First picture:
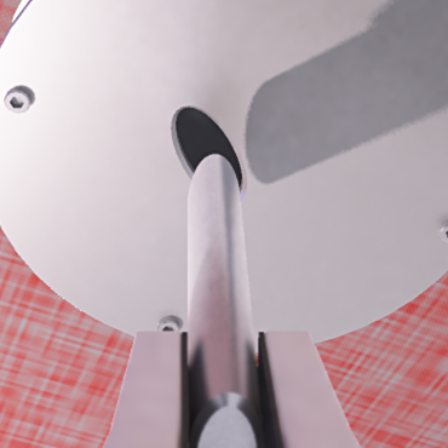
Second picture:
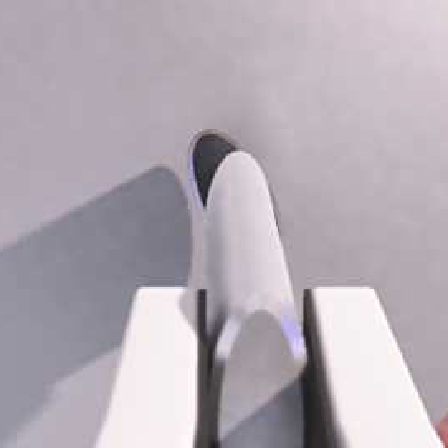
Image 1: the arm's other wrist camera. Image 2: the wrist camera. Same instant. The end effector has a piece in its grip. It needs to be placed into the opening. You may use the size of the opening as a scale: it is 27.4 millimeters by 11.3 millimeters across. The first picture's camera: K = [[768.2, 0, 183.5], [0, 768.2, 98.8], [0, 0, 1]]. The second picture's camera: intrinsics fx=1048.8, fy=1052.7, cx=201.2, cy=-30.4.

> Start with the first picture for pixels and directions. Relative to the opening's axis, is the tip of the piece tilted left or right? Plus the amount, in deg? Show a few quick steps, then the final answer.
Tip at (213, 204)
50 mm back along its center line: (223, 406)
If it were straight, that would be at (224, 405)
The difference has a component of 0.7 px left
At about 6.56 px/mm, that's 0.7 / 6.56 = 0.1 mm
Its rear end leans asin(0.1 / 50) = 0° that way
So: 0 degrees
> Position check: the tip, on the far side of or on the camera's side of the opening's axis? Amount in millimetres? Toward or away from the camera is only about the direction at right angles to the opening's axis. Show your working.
The first picture: tip at (213, 204), opening at (209, 157)
The second picture: tip at (238, 232), opening at (237, 206)
Let g be the gap along the axis, d the offset away from the first picture's camera, and s the offset to the right in the first picture
s ≈ 0.3 mm
In the first picture it looks 9.9 mm out along the axis: 0.56 g + 0.83 d = 9.9
In the second picture it looks 4.1 mm out along the axis: 0.3 g - 0.95 d - 0.05 s = 4.1
Solving: g = 16.4 mm, d = 0.9 mm
So: far side, 0.9 mm
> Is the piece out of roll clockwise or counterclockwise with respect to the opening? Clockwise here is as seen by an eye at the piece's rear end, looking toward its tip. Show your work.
Across its tip, its midline runs from (193, 204) to (234, 204)
Matched to the opening, that would run from (195, 211) to (232, 197)
So it's rolled about 25° clockwise
So: clockwise
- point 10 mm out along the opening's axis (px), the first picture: (211, 183)
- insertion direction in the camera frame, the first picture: [0.00, -0.49, 0.87]
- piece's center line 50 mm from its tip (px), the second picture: (255, 381)
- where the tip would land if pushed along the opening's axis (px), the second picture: (235, 201)
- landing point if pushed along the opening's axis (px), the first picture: (211, 160)
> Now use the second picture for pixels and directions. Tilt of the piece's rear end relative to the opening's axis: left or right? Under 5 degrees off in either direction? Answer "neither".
neither
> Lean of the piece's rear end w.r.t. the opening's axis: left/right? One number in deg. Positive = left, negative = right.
0
